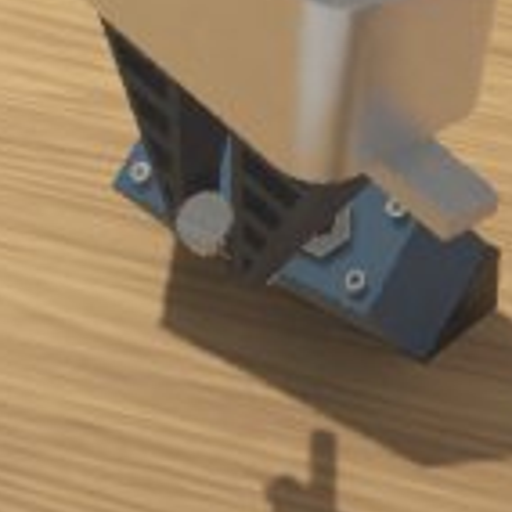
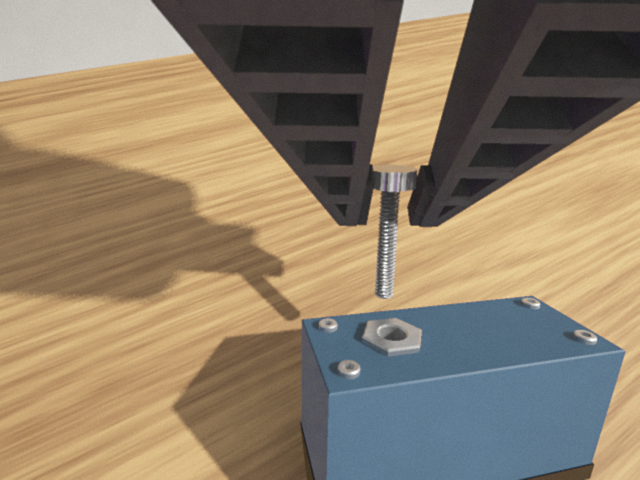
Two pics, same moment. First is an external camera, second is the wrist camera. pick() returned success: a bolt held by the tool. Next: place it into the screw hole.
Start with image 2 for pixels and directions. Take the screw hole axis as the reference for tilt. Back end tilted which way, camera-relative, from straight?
Toward the camera.

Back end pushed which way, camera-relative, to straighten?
Away from the camera.

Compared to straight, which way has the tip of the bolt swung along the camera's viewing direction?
Away from the camera

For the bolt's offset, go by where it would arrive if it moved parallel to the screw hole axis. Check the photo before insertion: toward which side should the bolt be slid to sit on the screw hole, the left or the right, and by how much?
The right, 2.8 mm

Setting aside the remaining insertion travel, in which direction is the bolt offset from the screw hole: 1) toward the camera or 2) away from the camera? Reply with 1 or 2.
2

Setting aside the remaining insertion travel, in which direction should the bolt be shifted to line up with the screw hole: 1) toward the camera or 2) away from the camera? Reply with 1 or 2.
1
